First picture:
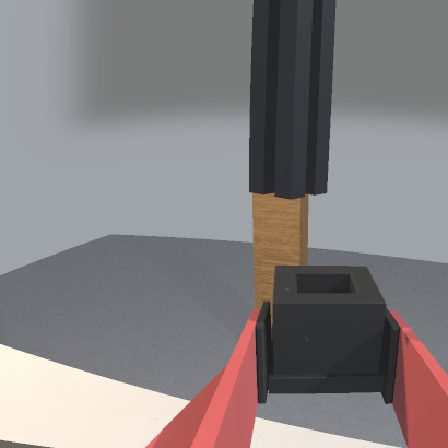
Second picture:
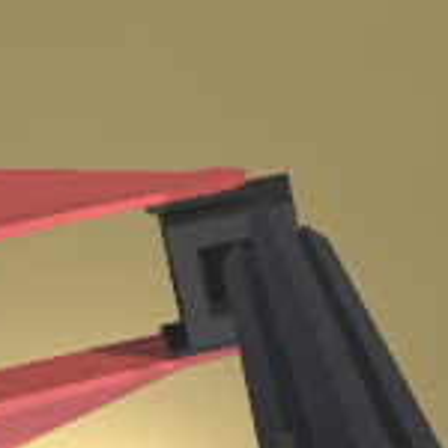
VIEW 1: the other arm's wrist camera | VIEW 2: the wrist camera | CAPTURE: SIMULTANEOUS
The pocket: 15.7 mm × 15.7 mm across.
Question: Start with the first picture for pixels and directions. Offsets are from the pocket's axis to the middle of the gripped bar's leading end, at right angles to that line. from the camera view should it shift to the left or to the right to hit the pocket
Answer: to the right
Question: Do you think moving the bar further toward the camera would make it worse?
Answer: No
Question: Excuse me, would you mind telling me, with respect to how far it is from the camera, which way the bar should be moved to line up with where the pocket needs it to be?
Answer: Nearer the camera
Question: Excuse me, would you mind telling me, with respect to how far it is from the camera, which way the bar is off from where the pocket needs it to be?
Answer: Too far from the camera
